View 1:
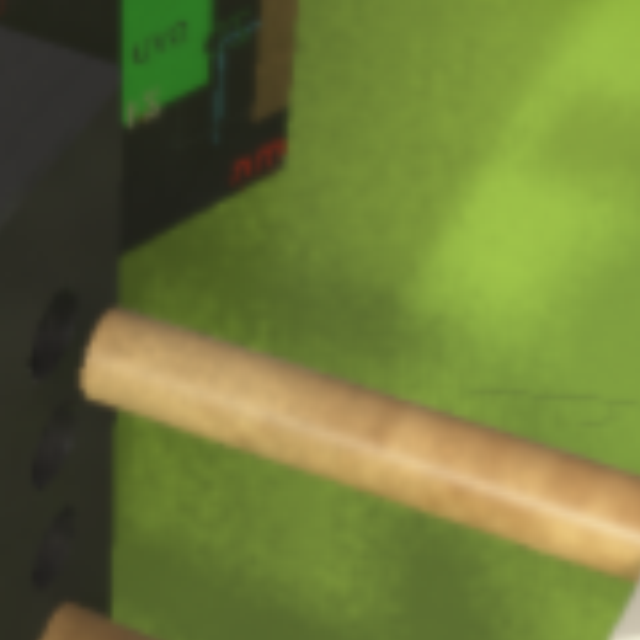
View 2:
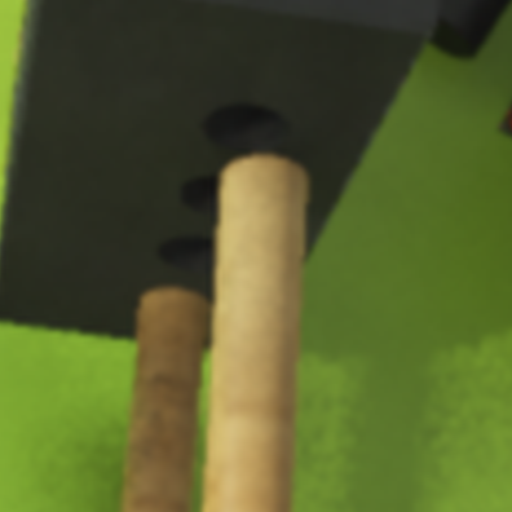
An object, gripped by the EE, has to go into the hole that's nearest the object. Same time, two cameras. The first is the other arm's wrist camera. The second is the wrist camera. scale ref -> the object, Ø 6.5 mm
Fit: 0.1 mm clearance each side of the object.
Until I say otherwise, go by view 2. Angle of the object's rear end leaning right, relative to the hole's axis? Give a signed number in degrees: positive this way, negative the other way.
2
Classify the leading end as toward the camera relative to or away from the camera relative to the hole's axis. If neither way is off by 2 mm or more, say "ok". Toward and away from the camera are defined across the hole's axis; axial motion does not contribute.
away
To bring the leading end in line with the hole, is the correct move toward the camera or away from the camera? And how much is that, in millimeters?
toward, 2.8 mm
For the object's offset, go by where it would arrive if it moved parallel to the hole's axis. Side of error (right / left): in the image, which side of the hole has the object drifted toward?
Right
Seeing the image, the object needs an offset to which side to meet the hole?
The left
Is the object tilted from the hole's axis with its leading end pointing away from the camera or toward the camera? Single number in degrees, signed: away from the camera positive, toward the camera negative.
2
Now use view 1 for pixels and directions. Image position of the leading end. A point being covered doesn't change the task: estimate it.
(104, 352)
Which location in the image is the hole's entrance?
(54, 333)
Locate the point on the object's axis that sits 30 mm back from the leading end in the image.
(532, 493)
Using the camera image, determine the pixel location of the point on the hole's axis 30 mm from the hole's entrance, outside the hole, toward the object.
(478, 493)
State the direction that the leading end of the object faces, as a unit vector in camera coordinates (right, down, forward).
[-0.87, -0.30, 0.40]
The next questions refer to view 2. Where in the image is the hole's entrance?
(245, 128)
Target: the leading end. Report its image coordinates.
(264, 179)
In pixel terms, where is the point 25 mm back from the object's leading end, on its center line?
(249, 483)
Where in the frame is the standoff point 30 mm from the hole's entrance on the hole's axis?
(214, 502)
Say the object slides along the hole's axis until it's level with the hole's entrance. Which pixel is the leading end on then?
(266, 148)
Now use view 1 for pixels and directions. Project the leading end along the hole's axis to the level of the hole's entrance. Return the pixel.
(70, 339)
